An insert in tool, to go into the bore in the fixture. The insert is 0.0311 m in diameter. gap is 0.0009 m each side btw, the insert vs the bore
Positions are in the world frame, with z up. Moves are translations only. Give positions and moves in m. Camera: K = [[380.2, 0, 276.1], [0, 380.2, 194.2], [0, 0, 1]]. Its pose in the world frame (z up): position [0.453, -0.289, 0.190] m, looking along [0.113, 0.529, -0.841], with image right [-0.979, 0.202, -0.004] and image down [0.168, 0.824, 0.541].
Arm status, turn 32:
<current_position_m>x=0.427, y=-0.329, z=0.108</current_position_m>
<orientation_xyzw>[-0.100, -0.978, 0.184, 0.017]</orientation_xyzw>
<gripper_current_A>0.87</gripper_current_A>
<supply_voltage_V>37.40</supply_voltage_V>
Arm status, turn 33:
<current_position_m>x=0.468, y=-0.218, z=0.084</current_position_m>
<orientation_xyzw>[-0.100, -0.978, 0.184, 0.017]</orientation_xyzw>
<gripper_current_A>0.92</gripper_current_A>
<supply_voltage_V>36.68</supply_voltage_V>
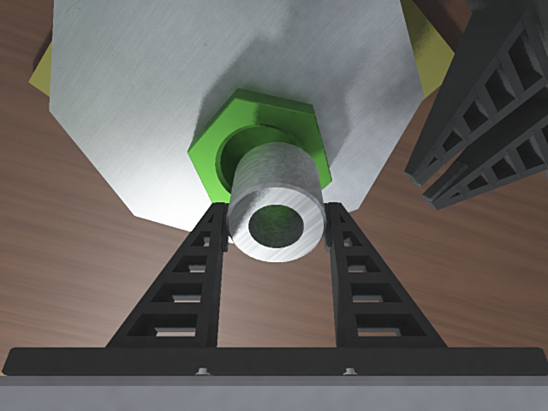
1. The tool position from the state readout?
x=0.468, y=-0.218, z=0.084
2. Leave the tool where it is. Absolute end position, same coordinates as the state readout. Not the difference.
x=0.468, y=-0.218, z=0.084
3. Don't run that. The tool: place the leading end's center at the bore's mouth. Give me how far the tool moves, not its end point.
x=0.006, y=-0.001, z=-0.011
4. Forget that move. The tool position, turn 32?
x=0.427, y=-0.329, z=0.108
